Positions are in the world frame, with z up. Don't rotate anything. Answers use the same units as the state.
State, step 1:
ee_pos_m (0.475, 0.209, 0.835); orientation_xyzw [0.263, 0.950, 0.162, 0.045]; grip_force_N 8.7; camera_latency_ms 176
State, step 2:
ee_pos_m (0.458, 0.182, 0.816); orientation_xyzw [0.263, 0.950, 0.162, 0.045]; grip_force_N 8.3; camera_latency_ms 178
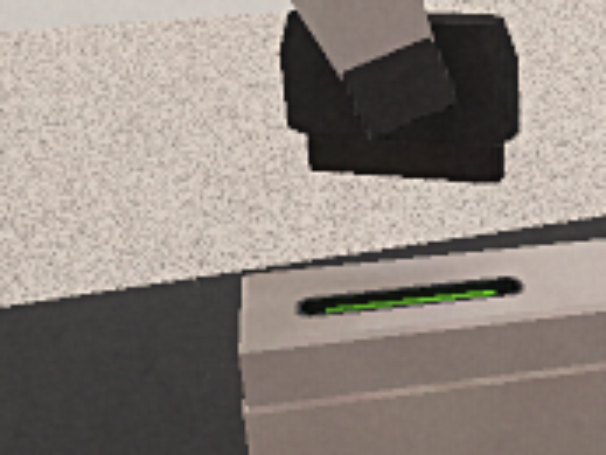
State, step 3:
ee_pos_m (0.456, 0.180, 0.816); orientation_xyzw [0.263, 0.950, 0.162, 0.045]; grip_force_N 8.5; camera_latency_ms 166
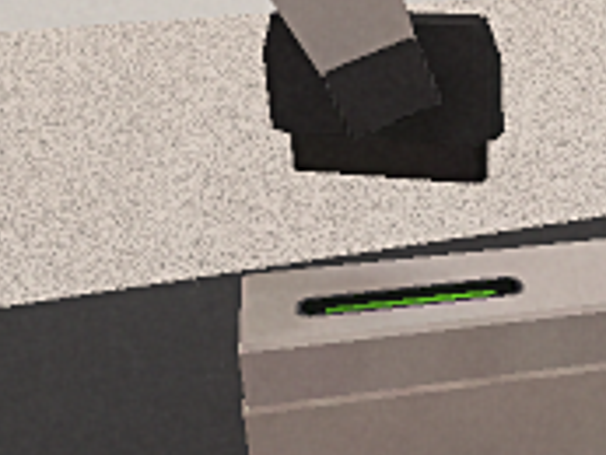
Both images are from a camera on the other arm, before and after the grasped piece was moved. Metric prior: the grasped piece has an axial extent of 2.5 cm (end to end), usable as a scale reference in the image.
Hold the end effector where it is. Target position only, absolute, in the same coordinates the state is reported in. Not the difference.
(0.456, 0.180, 0.816)
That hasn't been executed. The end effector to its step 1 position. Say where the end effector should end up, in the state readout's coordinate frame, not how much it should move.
(0.475, 0.209, 0.835)
